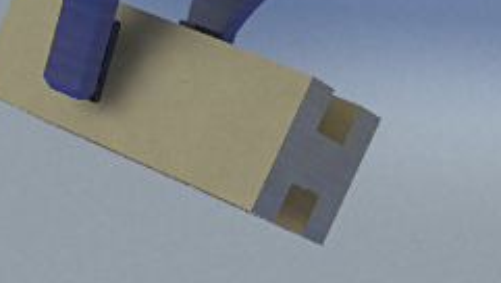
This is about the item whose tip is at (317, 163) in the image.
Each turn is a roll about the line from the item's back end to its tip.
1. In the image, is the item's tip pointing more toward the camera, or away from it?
toward
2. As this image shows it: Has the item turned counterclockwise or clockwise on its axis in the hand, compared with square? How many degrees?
clockwise, 15°
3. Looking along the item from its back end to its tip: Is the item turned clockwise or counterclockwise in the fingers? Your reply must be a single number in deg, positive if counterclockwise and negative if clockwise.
15
